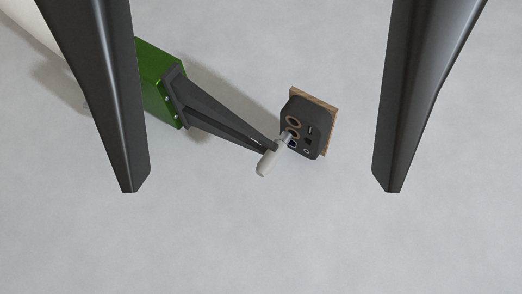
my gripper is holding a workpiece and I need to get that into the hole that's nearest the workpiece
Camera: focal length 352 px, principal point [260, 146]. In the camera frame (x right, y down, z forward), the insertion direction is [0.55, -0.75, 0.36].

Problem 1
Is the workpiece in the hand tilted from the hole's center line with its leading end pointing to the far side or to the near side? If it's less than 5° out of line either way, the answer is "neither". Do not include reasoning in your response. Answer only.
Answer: neither

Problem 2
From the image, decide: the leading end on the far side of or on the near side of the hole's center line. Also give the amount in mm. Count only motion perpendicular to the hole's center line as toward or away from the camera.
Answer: Hard to tell from this view: somewhere between 2.0 mm to the near side and 8.0 mm to the far side. I'd look again from closer, or from another side.

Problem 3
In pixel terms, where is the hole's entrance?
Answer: [292, 133]

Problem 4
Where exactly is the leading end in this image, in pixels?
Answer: [288, 133]

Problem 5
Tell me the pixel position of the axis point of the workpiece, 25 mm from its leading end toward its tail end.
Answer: [274, 152]

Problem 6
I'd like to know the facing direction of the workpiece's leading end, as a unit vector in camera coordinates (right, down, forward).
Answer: [0.55, -0.75, 0.36]

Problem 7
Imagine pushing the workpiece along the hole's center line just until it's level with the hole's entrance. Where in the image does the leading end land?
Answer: [289, 131]

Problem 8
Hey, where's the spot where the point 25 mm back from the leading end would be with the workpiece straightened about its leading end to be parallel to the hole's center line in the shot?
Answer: [274, 152]
